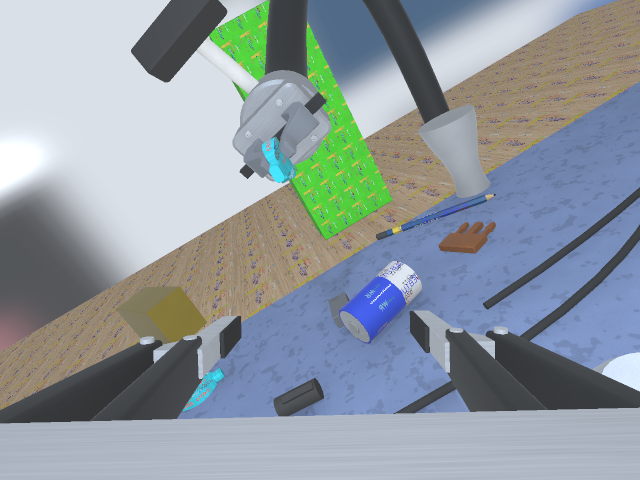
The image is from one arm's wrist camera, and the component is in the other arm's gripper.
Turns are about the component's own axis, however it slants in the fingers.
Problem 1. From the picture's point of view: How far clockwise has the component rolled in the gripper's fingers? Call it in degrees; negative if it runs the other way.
15
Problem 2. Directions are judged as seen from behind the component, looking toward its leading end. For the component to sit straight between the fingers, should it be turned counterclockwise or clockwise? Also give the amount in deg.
Clockwise, 15 degrees
